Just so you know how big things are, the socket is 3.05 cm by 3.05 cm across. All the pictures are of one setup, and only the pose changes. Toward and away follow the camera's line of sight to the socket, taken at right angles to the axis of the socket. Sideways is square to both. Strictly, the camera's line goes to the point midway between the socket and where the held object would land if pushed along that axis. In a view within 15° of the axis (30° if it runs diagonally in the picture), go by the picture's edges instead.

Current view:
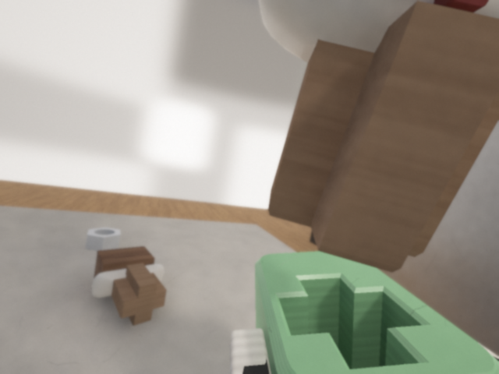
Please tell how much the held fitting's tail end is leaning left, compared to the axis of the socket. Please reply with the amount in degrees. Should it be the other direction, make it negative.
-18
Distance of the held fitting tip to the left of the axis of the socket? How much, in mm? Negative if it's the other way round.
2.6
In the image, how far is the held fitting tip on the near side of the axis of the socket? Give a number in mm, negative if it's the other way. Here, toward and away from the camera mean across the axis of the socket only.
7.9
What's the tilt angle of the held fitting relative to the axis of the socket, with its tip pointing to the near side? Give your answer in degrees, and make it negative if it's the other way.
-4
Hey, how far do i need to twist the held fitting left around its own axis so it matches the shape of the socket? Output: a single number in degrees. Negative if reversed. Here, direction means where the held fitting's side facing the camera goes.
-11
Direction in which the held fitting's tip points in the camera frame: [-0.24, 0.92, 0.29]

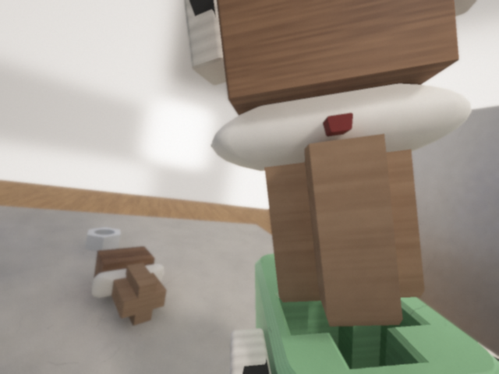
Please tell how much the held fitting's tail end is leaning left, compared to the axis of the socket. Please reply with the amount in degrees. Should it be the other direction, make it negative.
7
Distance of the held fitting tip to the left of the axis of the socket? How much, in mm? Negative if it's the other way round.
0.7
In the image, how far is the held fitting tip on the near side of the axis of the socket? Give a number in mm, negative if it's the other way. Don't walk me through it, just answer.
3.4
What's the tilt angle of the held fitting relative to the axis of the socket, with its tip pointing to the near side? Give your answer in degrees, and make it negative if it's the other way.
2
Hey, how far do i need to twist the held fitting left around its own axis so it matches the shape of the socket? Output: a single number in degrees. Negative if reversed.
-12
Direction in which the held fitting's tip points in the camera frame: [0.11, 0.99, 0.03]

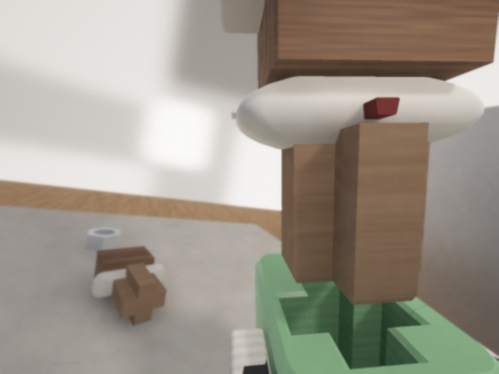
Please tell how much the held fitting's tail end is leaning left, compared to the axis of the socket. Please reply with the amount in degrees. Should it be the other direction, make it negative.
0
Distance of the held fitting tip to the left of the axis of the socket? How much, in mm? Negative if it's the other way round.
0.0
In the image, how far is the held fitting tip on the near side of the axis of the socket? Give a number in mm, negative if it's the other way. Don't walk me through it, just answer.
0.0
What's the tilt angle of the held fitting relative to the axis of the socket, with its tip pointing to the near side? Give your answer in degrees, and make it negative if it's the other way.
0
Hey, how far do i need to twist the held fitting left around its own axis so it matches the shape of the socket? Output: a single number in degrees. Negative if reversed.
0
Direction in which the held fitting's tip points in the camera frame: [0.02, 0.99, 0.11]
